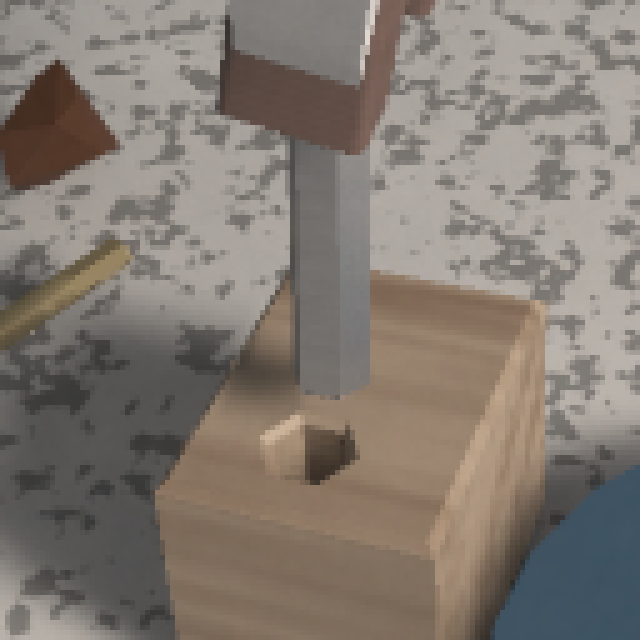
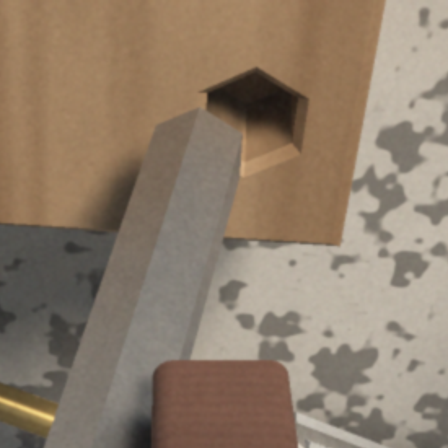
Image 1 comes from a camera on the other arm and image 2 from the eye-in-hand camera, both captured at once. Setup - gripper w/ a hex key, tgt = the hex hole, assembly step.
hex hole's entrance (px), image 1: (308, 447)
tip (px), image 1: (331, 379)
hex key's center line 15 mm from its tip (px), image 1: (330, 254)
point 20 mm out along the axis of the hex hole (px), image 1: (293, 298)
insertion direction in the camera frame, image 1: [0.08, 0.80, 0.60]
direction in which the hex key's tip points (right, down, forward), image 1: [0.02, 0.87, 0.49]
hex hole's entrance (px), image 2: (249, 123)
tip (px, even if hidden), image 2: (199, 147)
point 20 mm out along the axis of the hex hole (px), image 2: (245, 270)
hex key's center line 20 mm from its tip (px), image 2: (152, 298)
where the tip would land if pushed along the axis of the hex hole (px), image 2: (202, 106)
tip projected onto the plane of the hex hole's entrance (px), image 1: (335, 422)
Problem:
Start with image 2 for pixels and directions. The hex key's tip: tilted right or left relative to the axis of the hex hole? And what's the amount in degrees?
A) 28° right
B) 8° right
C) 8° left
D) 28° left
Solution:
B
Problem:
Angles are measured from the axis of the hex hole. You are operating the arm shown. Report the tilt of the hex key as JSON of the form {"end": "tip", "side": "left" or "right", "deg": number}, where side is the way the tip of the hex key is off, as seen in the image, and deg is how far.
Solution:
{"end": "tip", "side": "right", "deg": 8}
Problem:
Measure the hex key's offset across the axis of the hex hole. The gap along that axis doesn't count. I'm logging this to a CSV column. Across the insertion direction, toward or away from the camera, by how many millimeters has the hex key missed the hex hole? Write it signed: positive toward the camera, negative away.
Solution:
2
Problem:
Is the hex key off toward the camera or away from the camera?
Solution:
toward the camera
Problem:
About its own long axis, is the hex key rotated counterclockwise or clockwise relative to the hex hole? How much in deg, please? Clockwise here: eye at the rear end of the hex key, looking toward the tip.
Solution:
counterclockwise, 3°
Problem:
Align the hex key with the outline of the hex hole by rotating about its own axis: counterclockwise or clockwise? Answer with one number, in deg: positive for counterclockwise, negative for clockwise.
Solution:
-3
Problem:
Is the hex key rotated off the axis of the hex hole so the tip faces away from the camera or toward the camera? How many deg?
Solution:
away, 1°
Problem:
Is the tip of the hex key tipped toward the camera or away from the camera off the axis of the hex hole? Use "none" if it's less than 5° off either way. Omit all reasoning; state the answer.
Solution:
none
